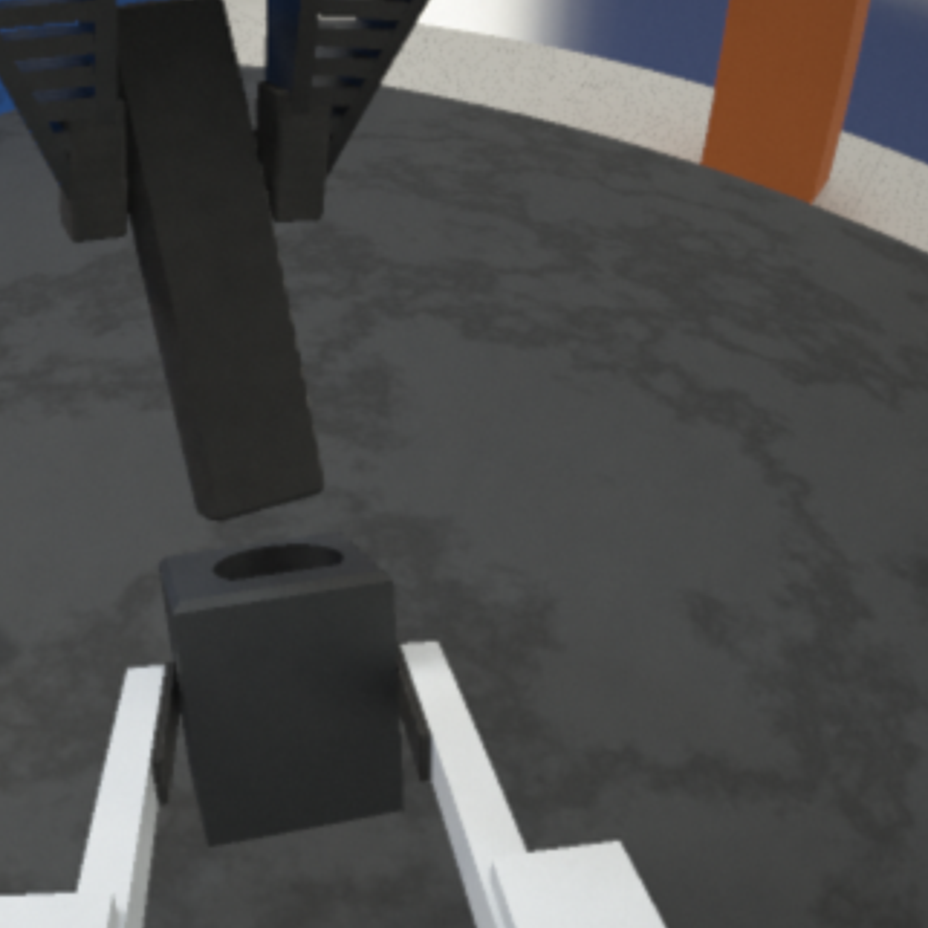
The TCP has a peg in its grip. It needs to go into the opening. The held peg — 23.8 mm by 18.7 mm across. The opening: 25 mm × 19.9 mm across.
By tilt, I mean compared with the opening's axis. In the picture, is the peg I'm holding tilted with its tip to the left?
No
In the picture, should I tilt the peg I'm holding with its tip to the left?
Yes
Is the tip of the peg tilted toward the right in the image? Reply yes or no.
yes
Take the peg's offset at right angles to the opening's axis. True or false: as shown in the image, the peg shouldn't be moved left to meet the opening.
True
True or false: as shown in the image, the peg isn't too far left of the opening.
False
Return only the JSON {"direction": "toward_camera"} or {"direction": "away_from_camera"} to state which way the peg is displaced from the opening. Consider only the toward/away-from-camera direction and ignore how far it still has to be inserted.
{"direction": "toward_camera"}
